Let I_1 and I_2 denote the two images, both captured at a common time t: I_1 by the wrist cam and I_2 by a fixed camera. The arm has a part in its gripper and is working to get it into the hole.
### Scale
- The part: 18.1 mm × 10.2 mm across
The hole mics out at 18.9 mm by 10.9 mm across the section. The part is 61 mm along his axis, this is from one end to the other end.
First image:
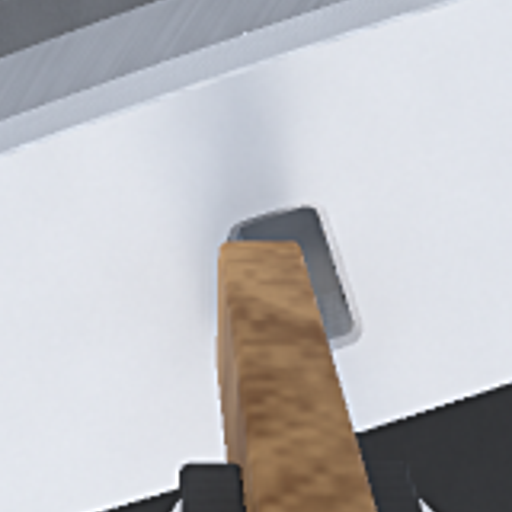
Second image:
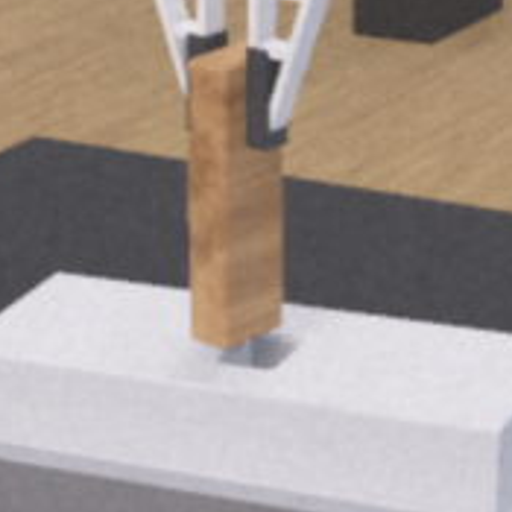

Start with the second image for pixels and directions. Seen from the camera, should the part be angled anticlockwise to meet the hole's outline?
Yes

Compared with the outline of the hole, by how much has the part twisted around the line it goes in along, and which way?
Clockwise, 19.8°.

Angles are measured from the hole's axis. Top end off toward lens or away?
toward

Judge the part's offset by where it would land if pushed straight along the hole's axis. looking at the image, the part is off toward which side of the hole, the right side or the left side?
the left side

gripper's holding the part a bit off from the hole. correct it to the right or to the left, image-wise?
to the right

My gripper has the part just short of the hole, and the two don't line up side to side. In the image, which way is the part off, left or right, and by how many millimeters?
Left, 5.1 mm

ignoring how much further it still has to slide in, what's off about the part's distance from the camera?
it's too far
